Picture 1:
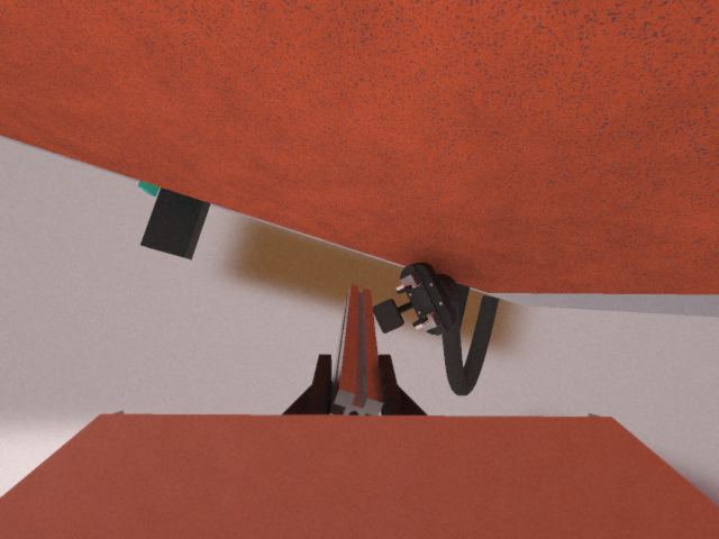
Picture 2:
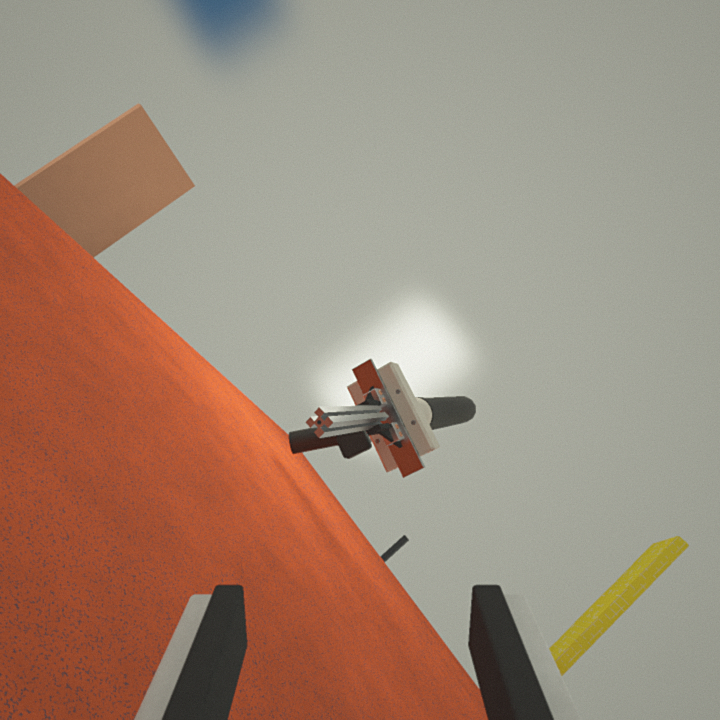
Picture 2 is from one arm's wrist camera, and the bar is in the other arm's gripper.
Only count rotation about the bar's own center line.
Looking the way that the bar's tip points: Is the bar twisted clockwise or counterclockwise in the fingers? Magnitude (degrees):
Clockwise, 19°

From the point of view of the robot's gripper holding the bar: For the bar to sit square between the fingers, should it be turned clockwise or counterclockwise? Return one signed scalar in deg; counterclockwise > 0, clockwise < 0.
+19

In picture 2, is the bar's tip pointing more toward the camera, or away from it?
Toward

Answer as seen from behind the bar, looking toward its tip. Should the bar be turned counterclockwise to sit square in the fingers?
Yes

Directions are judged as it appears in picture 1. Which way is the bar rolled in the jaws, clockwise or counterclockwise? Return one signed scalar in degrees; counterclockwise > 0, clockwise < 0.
-19
